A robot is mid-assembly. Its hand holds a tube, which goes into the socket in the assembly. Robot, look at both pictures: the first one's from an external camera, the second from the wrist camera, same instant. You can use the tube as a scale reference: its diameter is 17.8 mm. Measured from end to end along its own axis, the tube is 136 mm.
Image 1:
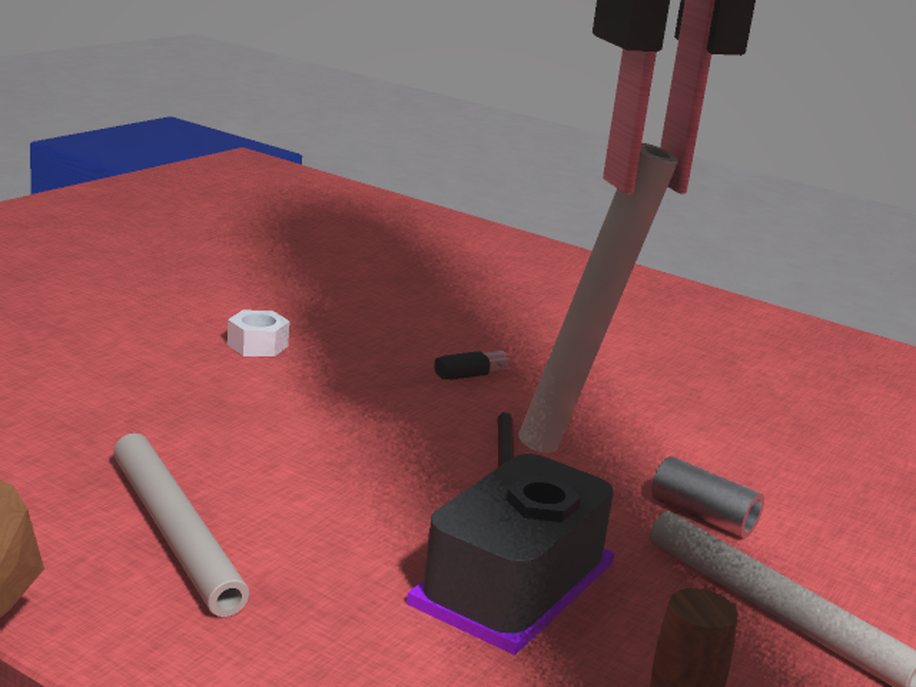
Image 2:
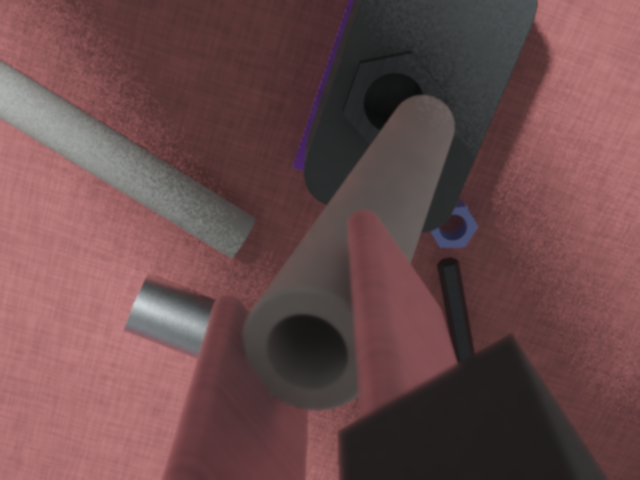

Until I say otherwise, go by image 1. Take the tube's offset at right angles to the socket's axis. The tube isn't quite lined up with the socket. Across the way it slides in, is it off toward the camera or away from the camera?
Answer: away
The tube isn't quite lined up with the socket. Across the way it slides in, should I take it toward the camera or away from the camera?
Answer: toward
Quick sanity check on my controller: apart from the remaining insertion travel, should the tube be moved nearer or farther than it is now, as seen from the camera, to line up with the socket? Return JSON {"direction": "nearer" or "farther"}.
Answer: {"direction": "nearer"}
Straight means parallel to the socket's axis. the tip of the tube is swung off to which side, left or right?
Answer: left
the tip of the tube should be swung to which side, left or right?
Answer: right
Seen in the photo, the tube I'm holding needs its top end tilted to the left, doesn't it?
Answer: Yes
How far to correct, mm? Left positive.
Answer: -6 mm
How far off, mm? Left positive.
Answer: 6 mm
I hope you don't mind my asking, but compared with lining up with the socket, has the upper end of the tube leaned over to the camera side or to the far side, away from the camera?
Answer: Camera side
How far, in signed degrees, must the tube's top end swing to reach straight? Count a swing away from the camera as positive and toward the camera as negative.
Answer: +2°
